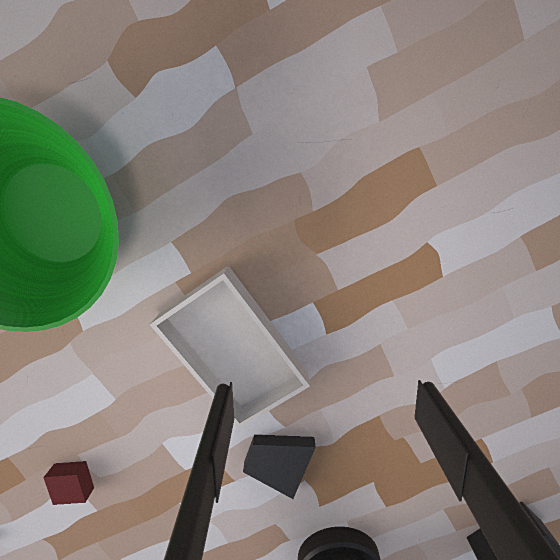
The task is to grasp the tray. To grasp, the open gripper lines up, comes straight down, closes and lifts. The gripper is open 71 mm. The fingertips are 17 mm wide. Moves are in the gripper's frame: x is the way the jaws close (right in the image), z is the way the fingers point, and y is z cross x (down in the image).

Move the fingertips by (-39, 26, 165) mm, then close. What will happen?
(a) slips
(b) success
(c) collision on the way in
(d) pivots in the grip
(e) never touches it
b

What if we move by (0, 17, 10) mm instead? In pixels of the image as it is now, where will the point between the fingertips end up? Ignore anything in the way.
(321, 421)

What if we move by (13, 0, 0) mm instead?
(359, 400)

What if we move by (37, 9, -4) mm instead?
(422, 425)

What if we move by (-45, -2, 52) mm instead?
(228, 338)

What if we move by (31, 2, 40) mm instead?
(377, 355)

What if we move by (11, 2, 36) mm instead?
(338, 359)

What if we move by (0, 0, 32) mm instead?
(316, 359)

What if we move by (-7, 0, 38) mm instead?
(302, 353)
